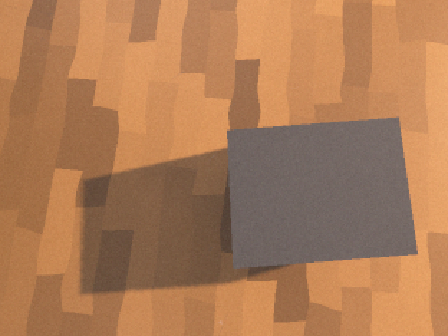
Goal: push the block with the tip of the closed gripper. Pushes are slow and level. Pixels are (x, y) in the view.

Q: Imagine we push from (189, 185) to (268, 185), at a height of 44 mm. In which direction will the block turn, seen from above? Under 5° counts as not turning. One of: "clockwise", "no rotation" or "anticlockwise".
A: no rotation
